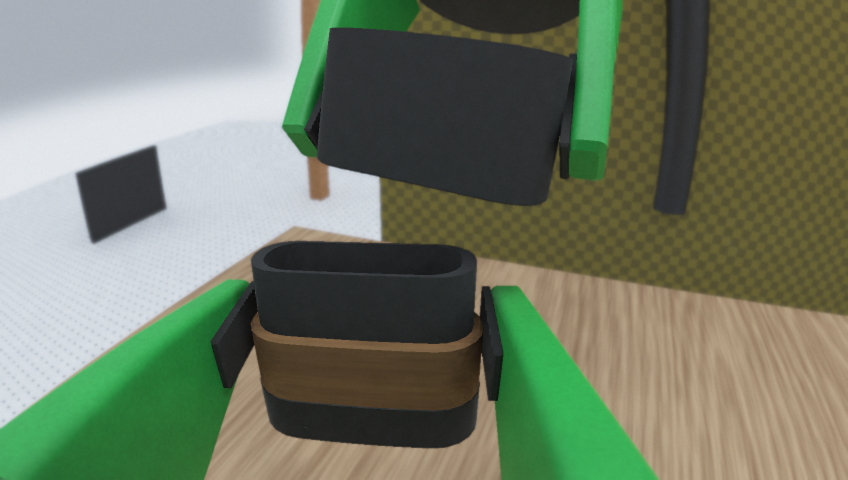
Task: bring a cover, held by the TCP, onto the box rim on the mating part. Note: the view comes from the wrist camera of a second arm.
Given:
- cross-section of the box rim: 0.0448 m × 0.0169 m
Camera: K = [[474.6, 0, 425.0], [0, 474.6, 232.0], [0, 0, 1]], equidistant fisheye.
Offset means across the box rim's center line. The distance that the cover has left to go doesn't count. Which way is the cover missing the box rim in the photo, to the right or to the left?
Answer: It's missing it to the right.
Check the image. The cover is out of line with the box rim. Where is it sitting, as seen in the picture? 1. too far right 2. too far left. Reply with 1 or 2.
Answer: 1
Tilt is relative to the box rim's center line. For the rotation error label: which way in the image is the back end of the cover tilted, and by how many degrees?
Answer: Right, 7°
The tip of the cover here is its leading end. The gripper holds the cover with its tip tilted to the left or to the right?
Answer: The tip is tilted to the left.
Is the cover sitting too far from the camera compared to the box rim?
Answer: Yes
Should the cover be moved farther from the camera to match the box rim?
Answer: No
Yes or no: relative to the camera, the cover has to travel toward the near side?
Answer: Yes
